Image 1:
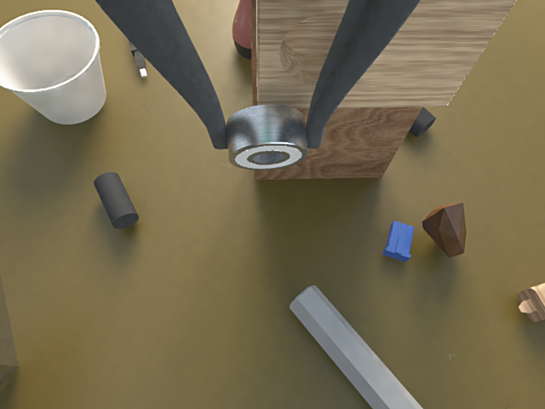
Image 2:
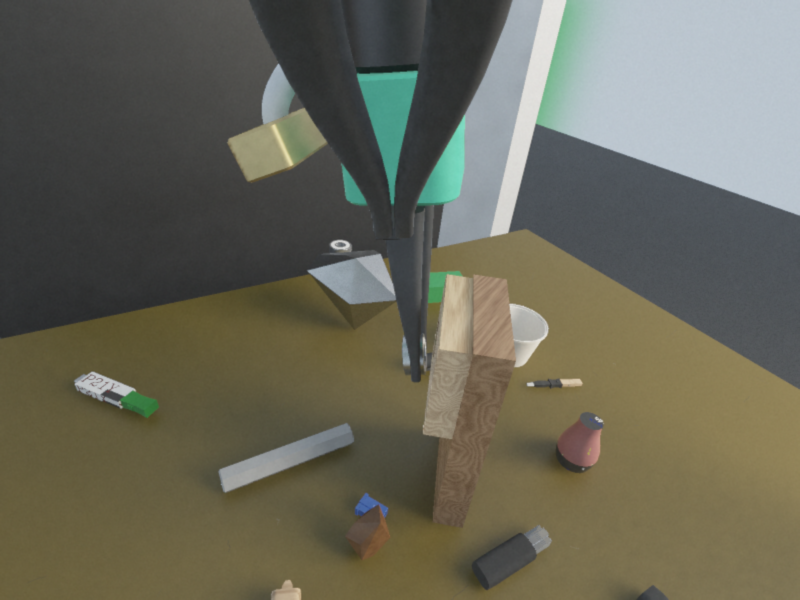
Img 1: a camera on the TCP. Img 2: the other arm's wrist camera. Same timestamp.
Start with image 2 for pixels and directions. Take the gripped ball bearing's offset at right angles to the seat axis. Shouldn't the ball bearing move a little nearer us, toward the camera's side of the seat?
Yes

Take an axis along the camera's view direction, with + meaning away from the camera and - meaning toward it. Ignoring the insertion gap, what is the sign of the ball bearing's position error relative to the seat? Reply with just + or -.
+

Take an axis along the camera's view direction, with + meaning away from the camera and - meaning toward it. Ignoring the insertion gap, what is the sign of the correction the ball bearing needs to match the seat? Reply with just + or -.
-

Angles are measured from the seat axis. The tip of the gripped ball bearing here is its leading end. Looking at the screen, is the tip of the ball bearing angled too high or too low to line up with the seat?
Too high

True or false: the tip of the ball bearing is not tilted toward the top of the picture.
False

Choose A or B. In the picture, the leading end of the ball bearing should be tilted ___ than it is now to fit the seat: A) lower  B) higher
A

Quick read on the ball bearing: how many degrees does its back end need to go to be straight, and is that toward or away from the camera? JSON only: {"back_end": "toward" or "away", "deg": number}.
{"back_end": "toward", "deg": 6}

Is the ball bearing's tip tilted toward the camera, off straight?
Yes.

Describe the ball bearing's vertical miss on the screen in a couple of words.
Too far down

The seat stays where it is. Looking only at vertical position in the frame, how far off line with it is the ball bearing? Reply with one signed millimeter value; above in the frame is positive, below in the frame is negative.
-10 mm
